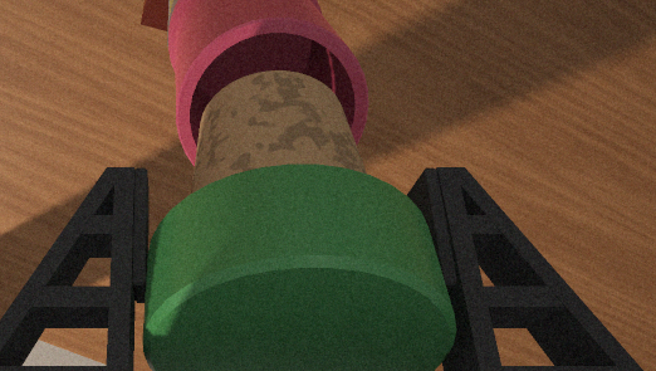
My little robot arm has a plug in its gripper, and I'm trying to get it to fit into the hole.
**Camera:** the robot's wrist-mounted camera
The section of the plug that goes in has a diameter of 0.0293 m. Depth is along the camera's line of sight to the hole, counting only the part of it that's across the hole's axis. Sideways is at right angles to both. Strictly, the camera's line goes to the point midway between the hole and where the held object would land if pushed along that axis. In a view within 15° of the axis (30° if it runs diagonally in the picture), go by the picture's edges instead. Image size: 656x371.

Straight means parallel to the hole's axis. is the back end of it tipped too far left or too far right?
left
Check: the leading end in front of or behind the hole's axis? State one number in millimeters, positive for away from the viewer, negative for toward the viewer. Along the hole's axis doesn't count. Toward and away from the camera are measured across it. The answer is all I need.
1
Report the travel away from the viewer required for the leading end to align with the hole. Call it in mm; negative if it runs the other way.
-1
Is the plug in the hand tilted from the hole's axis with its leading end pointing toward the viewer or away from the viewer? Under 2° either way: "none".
Toward
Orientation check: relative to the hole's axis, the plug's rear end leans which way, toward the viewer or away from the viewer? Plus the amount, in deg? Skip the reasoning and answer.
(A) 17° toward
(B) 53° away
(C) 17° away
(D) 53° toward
C
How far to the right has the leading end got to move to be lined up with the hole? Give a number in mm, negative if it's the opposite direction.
1
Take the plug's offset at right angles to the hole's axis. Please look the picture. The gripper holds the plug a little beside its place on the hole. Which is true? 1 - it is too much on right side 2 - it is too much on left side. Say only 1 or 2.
2
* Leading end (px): (271, 129)
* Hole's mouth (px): (272, 115)
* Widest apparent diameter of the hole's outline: 167 px
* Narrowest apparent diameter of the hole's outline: 152 px
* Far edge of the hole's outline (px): (295, 183)
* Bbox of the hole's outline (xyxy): [190, 33, 354, 187]
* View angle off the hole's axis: 23°
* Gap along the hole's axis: 4 mm
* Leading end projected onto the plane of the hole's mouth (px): (268, 120)
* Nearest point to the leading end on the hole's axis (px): (275, 124)
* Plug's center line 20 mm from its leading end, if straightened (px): (288, 179)
